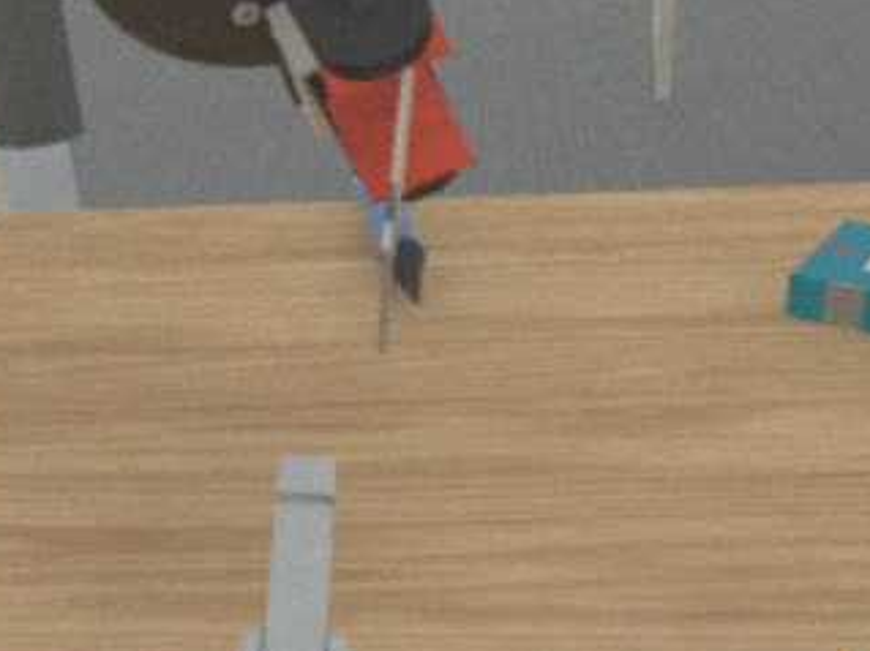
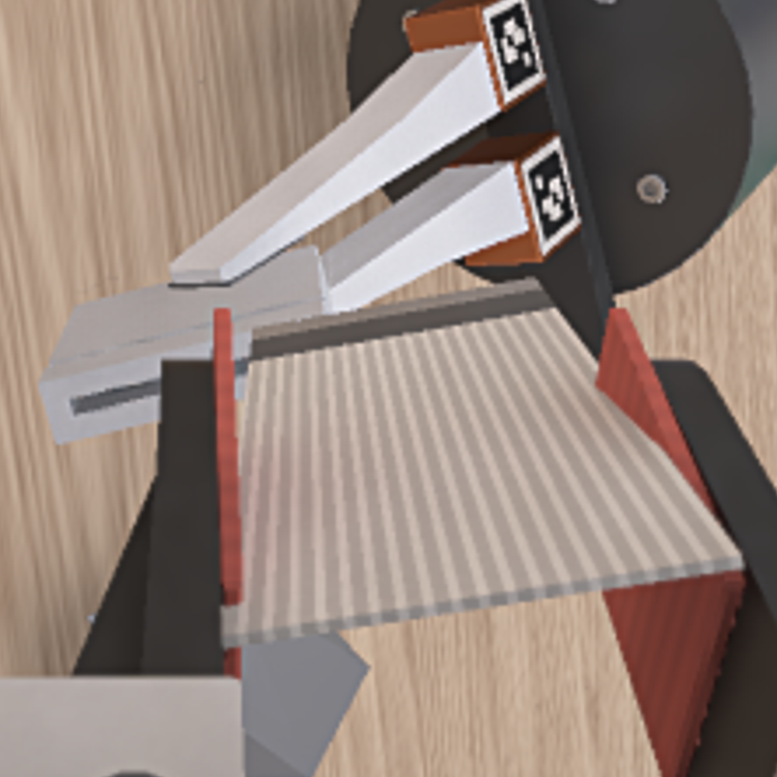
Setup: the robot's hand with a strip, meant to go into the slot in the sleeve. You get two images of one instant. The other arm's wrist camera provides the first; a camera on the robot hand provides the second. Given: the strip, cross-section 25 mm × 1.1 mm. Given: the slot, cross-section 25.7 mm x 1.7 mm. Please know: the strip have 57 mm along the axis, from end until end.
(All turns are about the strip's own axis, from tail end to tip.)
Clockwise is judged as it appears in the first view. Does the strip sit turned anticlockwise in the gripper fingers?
no
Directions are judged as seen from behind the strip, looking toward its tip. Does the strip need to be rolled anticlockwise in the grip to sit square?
no
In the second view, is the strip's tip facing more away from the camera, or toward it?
away
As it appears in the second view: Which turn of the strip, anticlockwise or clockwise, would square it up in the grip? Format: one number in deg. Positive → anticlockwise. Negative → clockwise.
-12
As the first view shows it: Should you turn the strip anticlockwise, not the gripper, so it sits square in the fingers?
yes
